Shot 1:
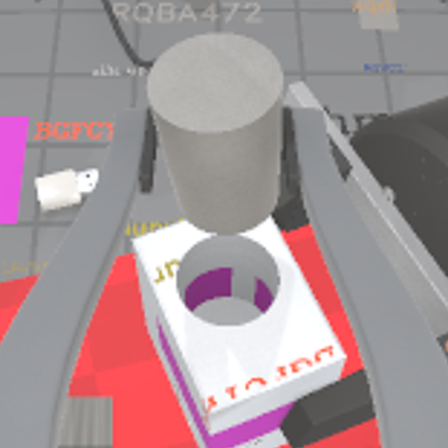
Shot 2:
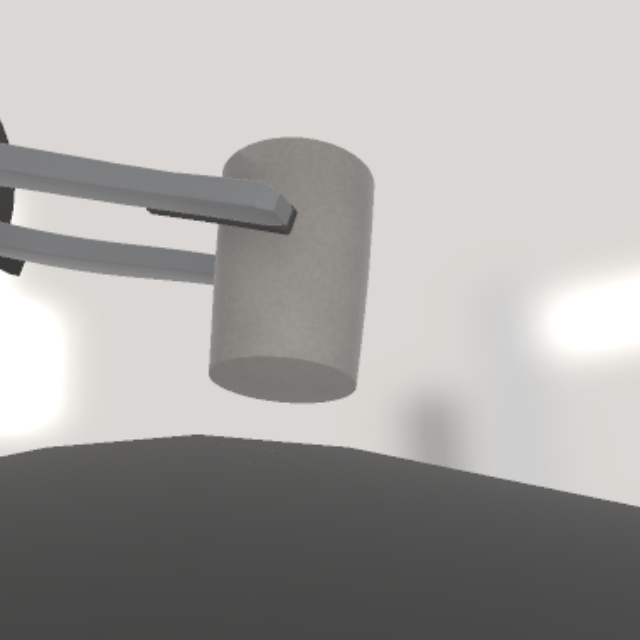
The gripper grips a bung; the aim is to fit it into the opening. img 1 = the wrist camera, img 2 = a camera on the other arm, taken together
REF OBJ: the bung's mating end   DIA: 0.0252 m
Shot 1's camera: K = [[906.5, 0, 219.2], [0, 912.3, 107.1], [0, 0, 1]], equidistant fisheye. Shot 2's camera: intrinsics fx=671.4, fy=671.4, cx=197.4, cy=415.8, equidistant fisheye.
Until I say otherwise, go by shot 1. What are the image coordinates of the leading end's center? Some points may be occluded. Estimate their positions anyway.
(227, 193)
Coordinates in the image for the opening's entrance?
(227, 278)
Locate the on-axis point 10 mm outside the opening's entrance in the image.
(228, 259)
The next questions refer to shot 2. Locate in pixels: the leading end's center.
(282, 382)
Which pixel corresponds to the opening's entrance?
(236, 564)
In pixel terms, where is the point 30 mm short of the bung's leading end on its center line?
(295, 214)
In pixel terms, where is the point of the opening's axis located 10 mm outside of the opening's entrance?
(237, 498)
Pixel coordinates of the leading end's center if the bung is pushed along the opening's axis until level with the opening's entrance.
(282, 564)
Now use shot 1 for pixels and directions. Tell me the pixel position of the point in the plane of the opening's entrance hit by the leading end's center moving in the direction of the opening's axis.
(226, 252)
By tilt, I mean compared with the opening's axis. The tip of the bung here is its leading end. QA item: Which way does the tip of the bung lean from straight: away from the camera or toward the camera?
The tip leans 4° toward the camera.
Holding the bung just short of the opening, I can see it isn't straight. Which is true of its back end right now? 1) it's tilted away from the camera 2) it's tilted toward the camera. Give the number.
1
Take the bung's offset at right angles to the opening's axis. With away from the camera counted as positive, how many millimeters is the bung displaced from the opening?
7.4 mm
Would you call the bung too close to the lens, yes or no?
No
